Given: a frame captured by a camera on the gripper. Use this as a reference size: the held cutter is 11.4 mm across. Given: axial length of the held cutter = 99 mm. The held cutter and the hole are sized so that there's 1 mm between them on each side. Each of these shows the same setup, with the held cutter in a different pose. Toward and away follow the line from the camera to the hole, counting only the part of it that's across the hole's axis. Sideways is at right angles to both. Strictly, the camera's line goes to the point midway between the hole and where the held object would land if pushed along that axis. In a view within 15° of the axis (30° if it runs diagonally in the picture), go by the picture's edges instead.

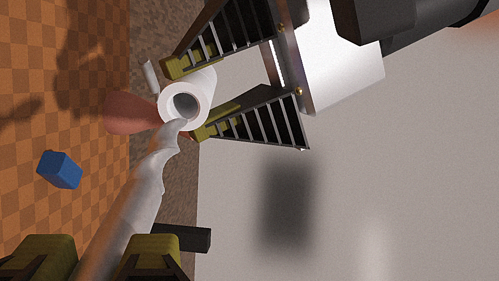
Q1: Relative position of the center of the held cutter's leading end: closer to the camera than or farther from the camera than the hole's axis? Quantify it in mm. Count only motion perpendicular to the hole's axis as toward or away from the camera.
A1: 0.0 mm
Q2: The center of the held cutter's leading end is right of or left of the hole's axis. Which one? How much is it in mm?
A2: 0.0 mm

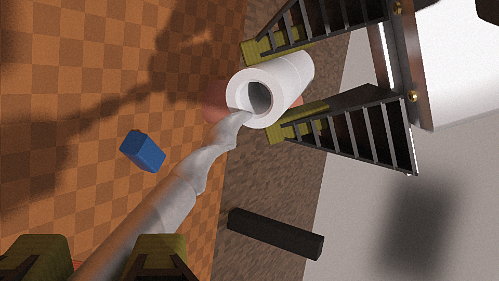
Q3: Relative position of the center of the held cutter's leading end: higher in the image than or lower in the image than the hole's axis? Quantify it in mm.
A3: 7.7 mm lower
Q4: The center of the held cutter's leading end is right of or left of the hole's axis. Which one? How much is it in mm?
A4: 5.4 mm left

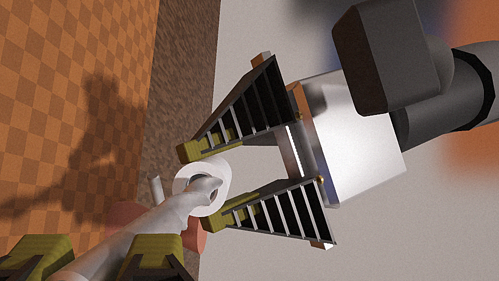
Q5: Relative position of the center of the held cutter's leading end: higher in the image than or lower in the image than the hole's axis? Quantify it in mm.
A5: 2.3 mm higher
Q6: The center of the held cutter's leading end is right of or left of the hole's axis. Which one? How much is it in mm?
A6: 5.2 mm right

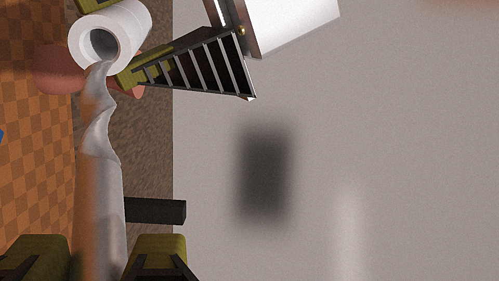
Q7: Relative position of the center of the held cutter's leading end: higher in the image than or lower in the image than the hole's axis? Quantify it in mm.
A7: 4.6 mm lower
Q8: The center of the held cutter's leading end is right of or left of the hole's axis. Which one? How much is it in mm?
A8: 2.3 mm right

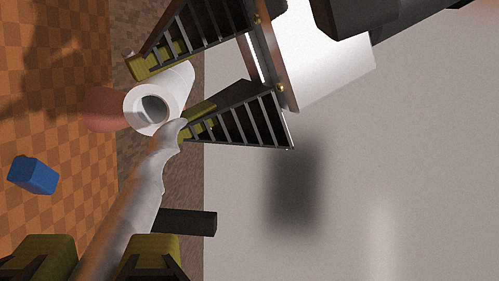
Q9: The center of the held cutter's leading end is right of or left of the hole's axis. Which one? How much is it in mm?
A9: 11.3 mm right

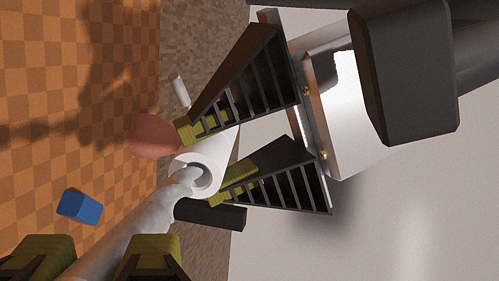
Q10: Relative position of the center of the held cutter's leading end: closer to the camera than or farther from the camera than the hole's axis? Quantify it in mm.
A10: 2.9 mm closer
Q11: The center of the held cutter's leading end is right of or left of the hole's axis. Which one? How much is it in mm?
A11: 1.9 mm left

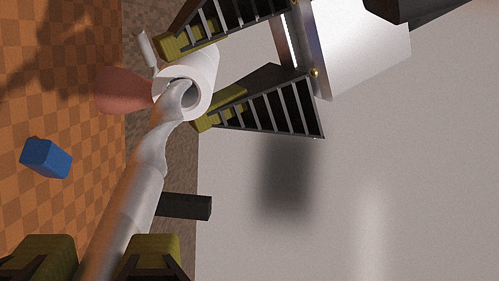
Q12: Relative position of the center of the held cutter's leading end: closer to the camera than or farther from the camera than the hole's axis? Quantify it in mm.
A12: 4.1 mm closer
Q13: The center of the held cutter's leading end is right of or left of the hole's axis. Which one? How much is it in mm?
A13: 2.1 mm left

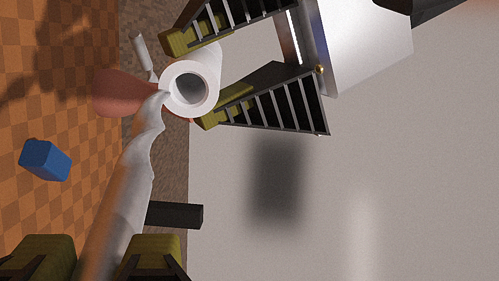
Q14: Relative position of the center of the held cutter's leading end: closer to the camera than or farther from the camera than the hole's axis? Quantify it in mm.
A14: 7.3 mm farther
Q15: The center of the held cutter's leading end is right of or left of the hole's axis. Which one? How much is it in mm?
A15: 10.3 mm left
